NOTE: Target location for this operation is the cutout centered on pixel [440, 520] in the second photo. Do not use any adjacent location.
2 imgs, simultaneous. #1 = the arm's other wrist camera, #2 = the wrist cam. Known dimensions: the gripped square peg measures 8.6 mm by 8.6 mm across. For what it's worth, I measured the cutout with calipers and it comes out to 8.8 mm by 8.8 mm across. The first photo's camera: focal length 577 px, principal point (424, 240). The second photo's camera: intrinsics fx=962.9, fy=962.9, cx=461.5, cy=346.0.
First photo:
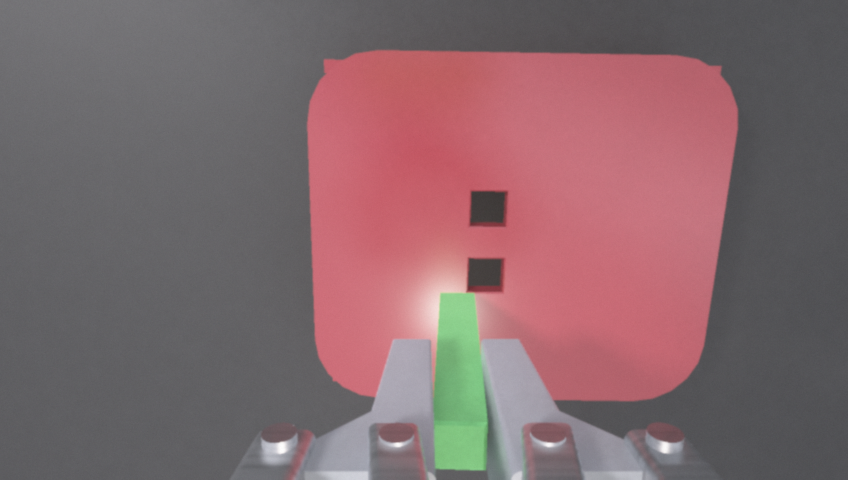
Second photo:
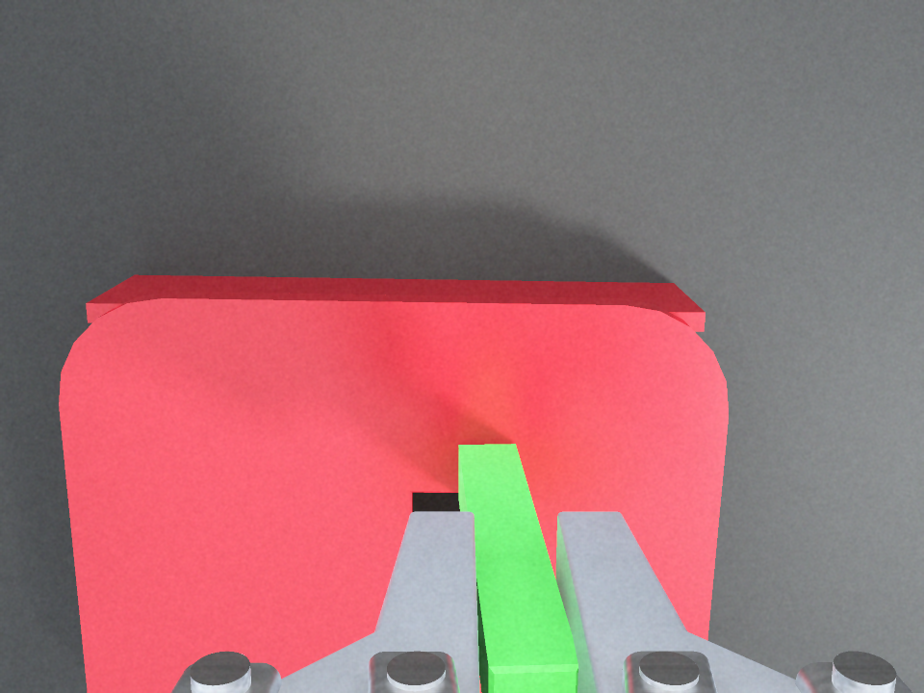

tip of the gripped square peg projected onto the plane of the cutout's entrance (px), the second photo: (486, 469)
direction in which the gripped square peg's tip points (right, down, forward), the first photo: [0.05, -0.26, 0.96]
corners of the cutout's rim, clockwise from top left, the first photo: (468, 258), (504, 259), (502, 292), (467, 292)
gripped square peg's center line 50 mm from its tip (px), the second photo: (524, 659)

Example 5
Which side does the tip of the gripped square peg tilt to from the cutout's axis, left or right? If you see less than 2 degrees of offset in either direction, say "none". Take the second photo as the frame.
left

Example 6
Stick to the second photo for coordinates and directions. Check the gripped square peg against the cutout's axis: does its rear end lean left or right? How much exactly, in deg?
right, 2.9 degrees
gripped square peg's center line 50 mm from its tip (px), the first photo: (458, 418)

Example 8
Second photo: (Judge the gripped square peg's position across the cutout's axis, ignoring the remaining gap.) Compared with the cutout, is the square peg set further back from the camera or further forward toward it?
Further forward
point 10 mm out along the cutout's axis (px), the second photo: (438, 550)
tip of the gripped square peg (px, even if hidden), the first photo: (456, 308)
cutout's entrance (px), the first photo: (485, 275)

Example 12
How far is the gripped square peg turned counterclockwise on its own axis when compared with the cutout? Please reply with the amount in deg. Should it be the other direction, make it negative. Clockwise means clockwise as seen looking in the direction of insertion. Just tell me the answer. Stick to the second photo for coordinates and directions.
0.8
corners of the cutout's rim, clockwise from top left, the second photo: (411, 493), (469, 494), (468, 546), (411, 545)
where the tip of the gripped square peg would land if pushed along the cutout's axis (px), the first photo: (456, 307)
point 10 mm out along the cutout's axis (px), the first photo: (490, 289)
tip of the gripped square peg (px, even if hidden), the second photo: (486, 469)
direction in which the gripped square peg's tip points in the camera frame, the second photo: [-0.05, -0.26, 0.96]
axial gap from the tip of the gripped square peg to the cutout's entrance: 0.3 mm

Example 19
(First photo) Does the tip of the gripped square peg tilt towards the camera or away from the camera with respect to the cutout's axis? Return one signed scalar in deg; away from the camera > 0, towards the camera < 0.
0.7

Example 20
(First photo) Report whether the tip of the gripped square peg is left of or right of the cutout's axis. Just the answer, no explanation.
left

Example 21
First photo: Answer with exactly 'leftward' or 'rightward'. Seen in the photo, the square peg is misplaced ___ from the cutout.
leftward
